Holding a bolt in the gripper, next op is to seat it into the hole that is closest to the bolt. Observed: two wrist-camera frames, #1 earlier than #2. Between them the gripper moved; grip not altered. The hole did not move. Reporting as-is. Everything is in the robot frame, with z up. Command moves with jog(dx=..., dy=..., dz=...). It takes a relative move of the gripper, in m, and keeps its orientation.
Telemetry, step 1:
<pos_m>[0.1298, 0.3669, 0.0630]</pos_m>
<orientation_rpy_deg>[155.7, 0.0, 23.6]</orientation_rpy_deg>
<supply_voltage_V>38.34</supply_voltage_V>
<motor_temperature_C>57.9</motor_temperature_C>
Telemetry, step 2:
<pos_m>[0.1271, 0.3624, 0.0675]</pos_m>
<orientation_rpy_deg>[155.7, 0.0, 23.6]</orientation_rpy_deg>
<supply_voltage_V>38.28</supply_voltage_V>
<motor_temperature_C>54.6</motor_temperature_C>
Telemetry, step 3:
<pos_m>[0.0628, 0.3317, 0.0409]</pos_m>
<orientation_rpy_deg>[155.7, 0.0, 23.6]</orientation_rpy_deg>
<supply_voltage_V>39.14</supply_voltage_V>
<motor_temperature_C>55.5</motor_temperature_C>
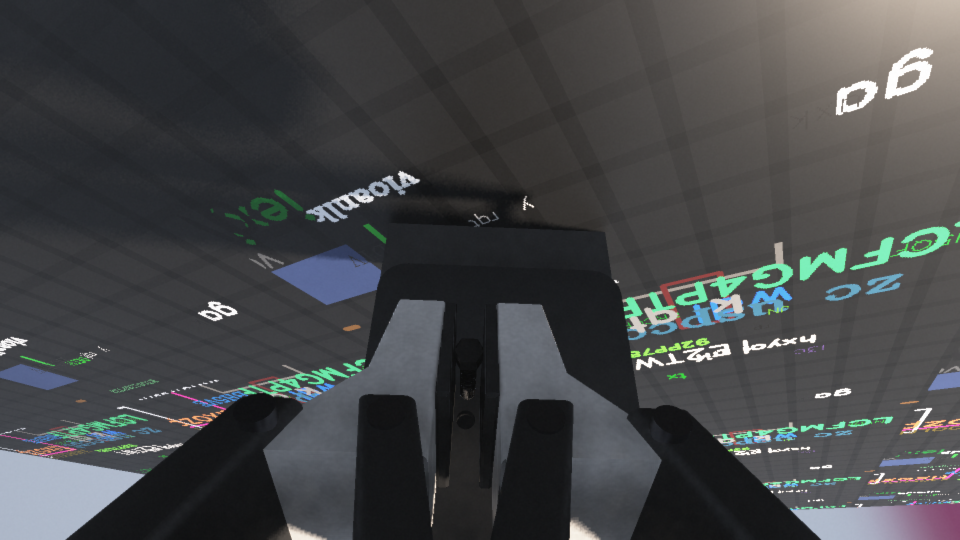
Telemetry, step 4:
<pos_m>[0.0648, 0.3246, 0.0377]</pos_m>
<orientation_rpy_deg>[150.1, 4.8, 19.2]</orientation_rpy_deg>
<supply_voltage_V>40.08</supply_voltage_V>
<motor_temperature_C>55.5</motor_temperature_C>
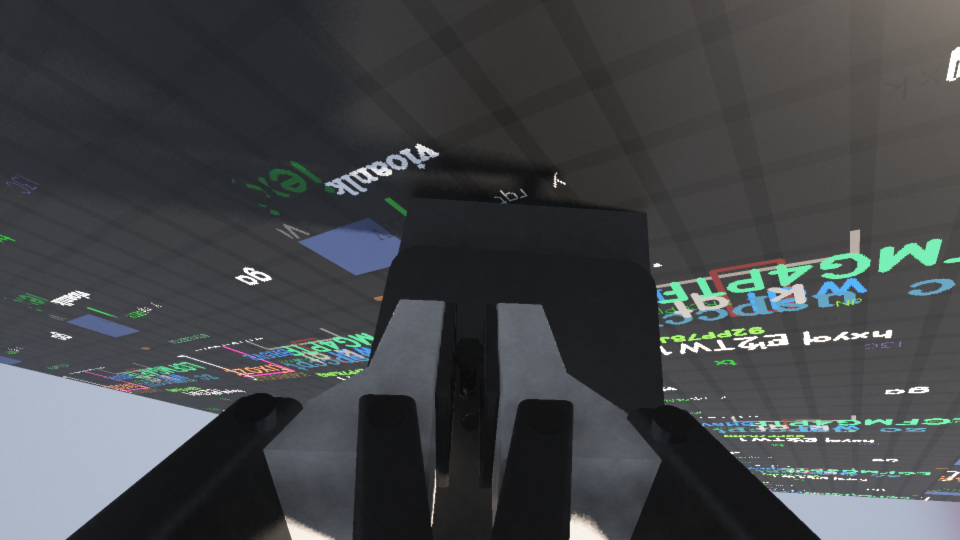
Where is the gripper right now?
[0.0648, 0.3246, 0.0377]
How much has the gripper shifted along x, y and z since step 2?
[-0.0623, -0.0378, -0.0298]
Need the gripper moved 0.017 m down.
jog(dx=0.0000, dy=0.0000, dz=-0.0170)
